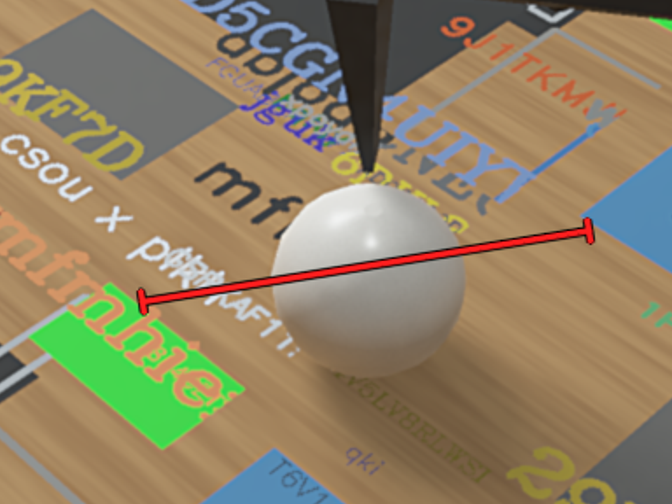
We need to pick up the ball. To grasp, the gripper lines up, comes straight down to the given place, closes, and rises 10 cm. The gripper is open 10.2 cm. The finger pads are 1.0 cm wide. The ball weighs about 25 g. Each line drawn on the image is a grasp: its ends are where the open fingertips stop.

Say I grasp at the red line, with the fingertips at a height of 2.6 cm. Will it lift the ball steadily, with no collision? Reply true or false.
true
